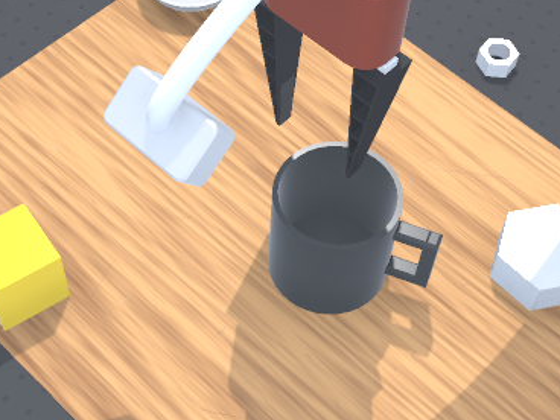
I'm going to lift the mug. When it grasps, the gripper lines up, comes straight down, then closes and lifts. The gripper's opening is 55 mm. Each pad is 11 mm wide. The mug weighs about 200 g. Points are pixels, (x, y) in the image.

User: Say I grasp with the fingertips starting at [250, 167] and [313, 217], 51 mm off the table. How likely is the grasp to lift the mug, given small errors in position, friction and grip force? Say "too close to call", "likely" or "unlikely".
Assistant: likely
